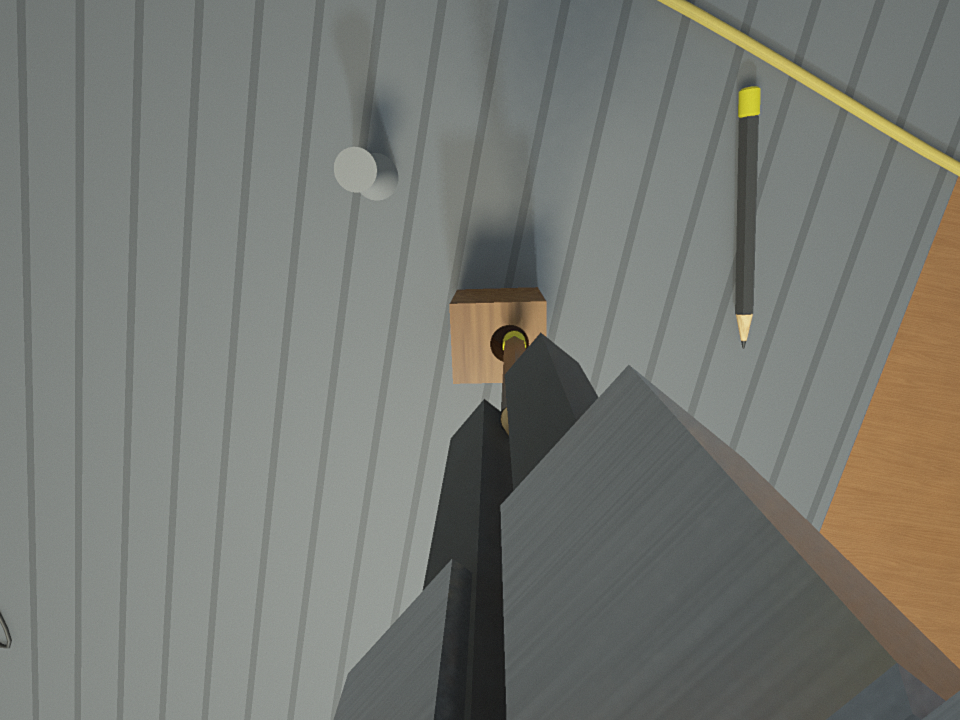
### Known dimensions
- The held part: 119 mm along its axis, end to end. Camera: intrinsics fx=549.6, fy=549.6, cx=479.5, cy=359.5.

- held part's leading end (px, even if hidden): [514, 341]
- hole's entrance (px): [509, 344]
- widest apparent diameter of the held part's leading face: 17 px
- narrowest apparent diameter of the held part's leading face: 16 px
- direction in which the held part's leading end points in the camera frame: [0.05, -0.21, 0.98]
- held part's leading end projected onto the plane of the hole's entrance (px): [513, 338]
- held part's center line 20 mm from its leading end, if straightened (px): [515, 353]

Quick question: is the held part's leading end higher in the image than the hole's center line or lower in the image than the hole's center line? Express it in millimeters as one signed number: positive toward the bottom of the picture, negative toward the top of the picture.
-2.3

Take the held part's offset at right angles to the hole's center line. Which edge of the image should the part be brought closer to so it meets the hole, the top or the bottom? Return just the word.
bottom

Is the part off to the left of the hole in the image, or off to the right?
It's off to the right.

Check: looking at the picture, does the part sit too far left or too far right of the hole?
Too far right

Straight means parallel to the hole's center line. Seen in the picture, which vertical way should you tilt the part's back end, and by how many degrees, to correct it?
Down, 2°

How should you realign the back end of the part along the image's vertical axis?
Tilt it down
